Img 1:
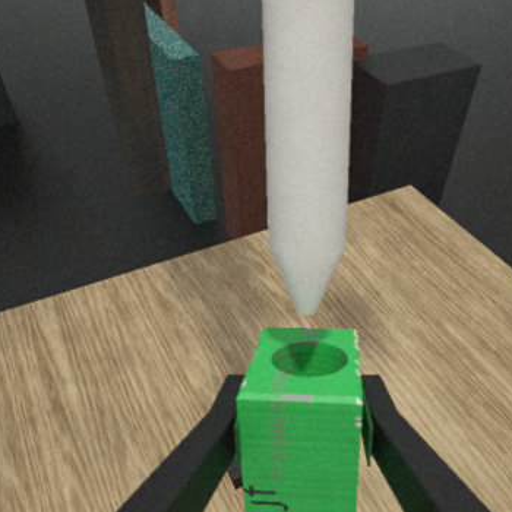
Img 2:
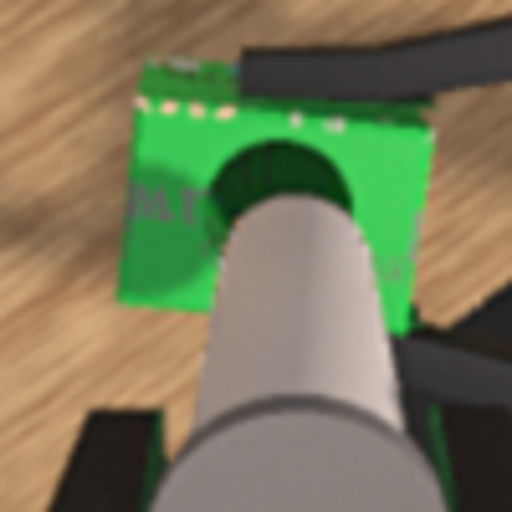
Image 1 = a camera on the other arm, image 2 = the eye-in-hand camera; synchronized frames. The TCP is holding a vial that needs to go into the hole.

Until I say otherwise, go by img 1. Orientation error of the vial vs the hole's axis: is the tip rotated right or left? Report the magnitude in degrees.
0°
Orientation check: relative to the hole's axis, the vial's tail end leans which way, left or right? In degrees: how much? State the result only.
0°
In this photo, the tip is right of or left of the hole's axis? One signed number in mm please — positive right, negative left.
-0.9
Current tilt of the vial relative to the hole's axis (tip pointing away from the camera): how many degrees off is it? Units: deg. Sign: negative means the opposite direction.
-3
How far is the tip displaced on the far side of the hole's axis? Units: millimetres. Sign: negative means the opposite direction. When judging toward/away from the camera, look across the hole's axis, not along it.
-2.0
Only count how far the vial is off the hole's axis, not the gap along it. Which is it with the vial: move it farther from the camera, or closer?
Move it farther from the camera, 2.0 mm.
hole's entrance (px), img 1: [309, 358]
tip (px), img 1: [306, 311]
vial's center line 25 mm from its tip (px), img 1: [307, 235]
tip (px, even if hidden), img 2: [295, 240]
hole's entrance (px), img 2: [278, 212]
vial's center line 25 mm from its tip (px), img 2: [295, 276]
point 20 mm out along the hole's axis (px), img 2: [284, 237]
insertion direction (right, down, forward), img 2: [-0.03, -0.25, 0.97]
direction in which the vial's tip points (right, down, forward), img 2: [0.03, -0.24, 0.97]
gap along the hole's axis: 18.0 mm
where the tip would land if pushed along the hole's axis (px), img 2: [289, 217]
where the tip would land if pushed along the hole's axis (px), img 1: [306, 360]
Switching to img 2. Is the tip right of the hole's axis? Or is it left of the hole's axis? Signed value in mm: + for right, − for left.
1.9
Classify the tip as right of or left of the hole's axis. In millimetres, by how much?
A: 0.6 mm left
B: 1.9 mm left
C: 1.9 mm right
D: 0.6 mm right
C
